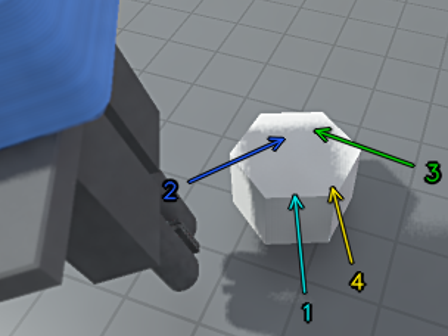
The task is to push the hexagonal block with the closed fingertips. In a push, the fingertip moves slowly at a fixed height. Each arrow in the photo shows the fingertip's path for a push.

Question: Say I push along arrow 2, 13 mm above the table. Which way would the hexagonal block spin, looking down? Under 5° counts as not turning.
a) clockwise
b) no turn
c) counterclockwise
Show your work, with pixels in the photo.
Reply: The push goes from (189, 181) to (282, 139).
In the photo, it goes mostly right.
The center of mass is at (294, 177).
The push's line passes above the center of mass.
Pushing right, above the center of mass, turns it clockwise.
Answer: a
